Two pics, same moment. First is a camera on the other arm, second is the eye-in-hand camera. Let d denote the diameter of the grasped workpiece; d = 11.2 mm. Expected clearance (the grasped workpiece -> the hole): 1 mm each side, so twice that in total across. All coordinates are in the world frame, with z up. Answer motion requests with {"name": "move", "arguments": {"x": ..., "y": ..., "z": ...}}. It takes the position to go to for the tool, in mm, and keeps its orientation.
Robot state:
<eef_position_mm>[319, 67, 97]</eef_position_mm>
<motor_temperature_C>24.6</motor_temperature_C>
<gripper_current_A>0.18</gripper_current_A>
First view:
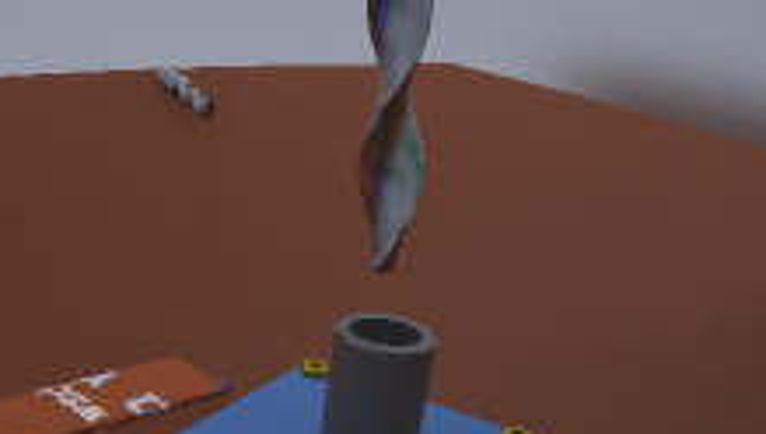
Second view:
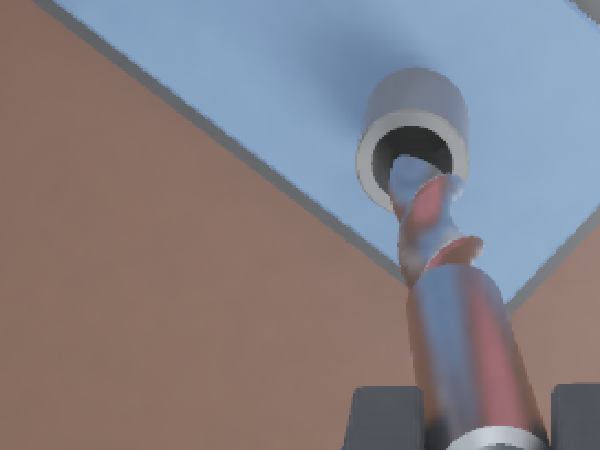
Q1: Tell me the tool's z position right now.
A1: 97 mm
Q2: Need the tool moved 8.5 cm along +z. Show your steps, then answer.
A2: Now at [319, 67, 97]
Move by [0, 0, 85]
x: 319 + 0 = 319
y: 67 + 0 = 67
z: 97 + 85 = 182
=> {"name": "move", "arguments": {"x": 319, "y": 67, "z": 182}}
